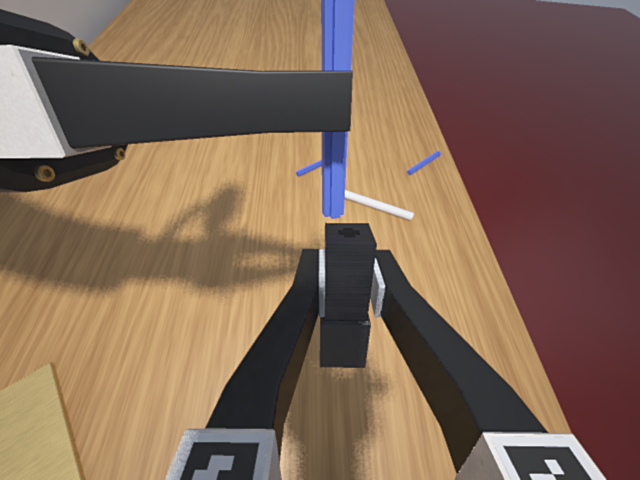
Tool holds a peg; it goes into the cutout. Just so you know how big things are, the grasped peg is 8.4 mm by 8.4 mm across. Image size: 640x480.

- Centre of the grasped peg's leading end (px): (332, 214)
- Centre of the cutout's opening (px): (348, 232)
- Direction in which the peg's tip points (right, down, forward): [0.01, 0.84, 0.55]
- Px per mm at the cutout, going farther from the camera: 1.1
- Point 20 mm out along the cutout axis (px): (352, 183)
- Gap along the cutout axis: 5.0 mm
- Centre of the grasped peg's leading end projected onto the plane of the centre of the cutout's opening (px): (332, 225)
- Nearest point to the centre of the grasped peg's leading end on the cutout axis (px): (349, 221)
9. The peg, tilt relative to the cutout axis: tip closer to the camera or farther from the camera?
Farther
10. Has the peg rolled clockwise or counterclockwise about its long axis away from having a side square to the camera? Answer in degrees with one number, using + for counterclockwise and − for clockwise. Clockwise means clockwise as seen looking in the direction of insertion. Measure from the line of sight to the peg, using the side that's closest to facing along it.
18
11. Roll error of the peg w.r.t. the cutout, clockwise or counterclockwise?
Counterclockwise
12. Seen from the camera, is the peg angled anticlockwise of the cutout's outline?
Yes
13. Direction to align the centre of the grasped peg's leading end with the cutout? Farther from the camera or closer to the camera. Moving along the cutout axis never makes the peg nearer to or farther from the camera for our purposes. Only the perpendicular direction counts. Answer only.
Closer
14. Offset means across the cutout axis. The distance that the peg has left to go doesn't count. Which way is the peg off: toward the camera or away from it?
Away from the camera, 6.6 mm.
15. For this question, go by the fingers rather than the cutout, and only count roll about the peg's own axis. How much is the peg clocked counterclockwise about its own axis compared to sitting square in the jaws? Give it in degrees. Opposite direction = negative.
15
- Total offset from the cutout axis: 9.6 mm
